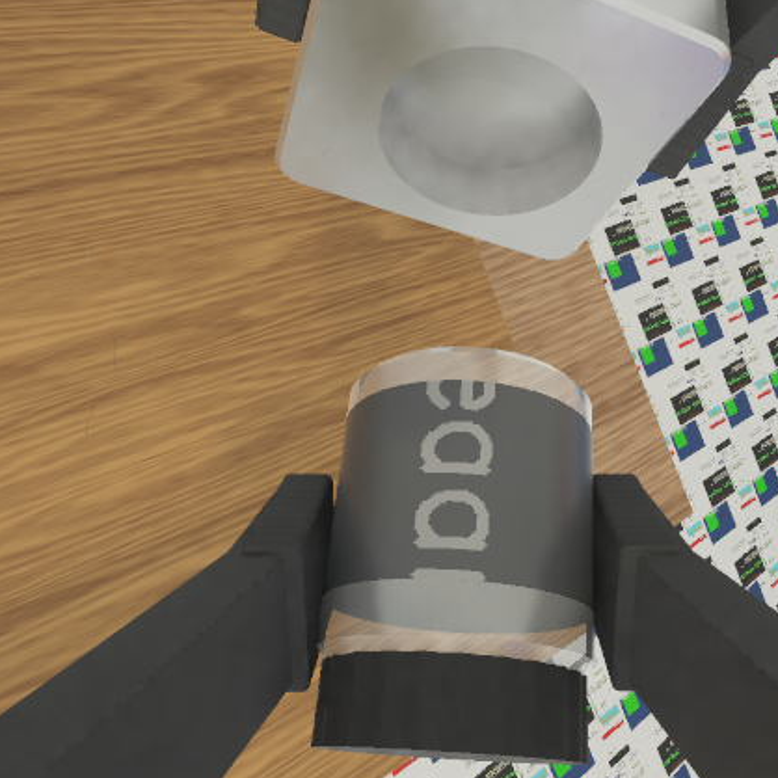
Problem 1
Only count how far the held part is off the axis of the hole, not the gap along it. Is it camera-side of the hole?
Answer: No.
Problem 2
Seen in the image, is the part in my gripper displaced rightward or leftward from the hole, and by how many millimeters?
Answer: Rightward, 0.8 mm
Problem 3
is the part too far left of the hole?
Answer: no
